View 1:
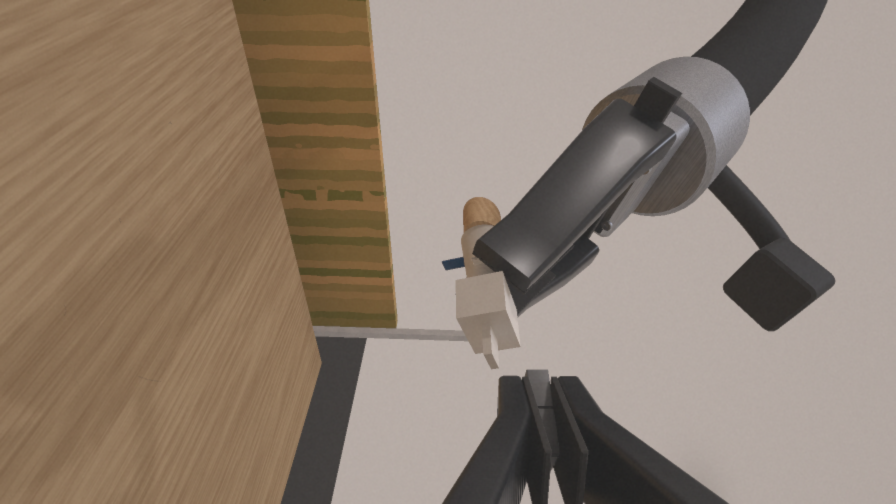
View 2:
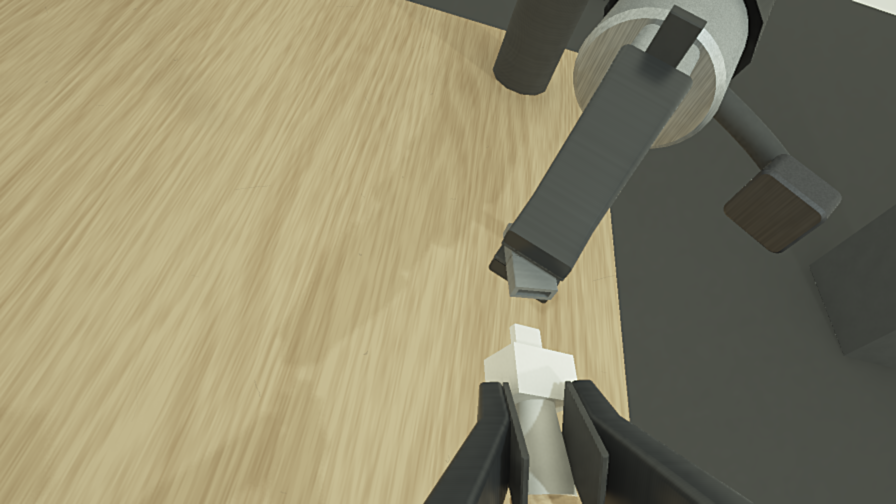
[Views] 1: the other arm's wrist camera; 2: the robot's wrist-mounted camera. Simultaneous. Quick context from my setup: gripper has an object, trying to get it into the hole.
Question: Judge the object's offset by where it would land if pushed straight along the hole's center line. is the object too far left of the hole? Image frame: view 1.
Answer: yes
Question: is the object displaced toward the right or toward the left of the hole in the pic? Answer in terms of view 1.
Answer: toward the left
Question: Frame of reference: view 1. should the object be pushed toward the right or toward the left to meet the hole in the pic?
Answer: toward the right
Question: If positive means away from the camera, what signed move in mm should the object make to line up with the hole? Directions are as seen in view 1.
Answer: +3 mm
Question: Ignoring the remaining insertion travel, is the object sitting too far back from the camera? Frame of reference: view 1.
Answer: No.
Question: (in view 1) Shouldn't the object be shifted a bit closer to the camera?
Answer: No
